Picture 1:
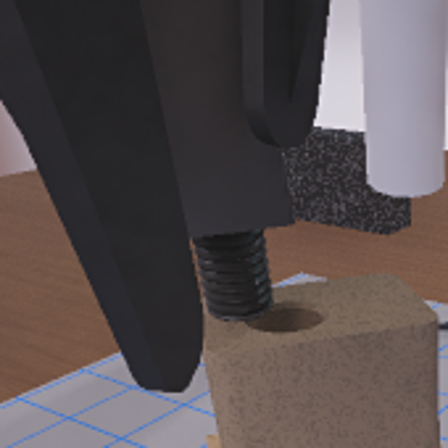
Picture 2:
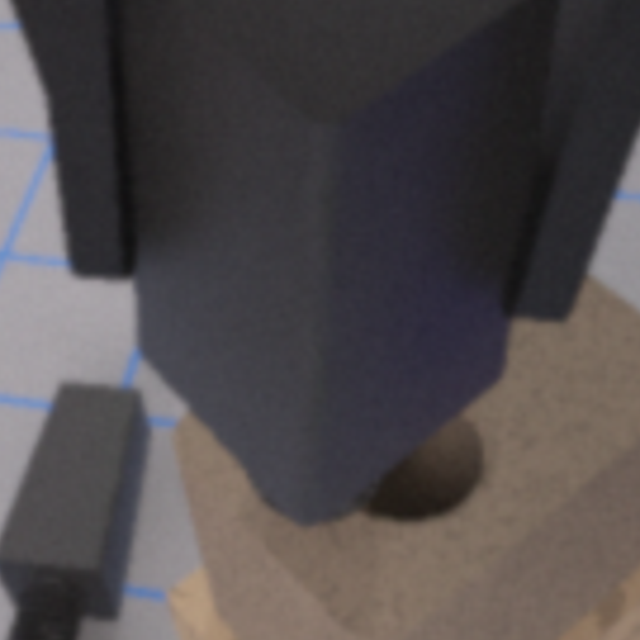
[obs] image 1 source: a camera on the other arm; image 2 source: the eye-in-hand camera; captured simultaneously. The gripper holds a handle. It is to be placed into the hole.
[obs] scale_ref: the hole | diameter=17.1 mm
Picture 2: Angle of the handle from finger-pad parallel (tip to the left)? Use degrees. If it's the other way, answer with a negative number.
-2
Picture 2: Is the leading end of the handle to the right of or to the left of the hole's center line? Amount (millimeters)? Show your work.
Tip at (314, 462), hole at (408, 450)
Gap along the axis ≈ 2.1 mm
Pushed straight in, it lands at (315, 472)
Its miss has a component of 94.6 px to the left
Scale that way ≈ 8.88 px/mm
Offset = 94.6 / 8.88 = 10.7 mm
Answer: left, 10.7 mm
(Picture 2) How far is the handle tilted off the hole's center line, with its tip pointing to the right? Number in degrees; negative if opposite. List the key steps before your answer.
Tip at (314, 462)
50 mm back along its center line: (327, 189)
If it were straight, that would be at (281, 134)
The difference has a component of 45.4 px to the right
At about 12.49 px/mm, that's 45.4 / 12.49 = 3.6 mm
Its rear end leans asin(3.6 / 50) = 4° that way, so its tip points to the left
Answer: -4
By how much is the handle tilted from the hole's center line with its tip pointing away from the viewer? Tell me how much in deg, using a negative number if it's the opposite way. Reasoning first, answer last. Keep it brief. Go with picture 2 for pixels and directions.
If it were straight, the handle would be seen about 32° from end-on
It's seen about 25° from end-on
Its rear end leans 32 - 25 = 7° toward the viewer, so its tip points away from the viewer
Answer: 7
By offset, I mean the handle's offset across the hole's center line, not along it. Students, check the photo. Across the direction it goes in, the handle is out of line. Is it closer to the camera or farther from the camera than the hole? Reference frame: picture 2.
Closer
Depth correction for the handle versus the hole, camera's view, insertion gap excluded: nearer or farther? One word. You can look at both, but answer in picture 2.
farther
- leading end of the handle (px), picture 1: (240, 306)
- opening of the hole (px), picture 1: (287, 316)
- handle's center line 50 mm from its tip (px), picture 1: (199, 71)
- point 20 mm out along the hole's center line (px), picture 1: (275, 230)
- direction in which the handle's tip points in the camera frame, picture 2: [0.02, 0.47, 0.88]
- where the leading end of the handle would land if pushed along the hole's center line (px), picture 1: (242, 314)
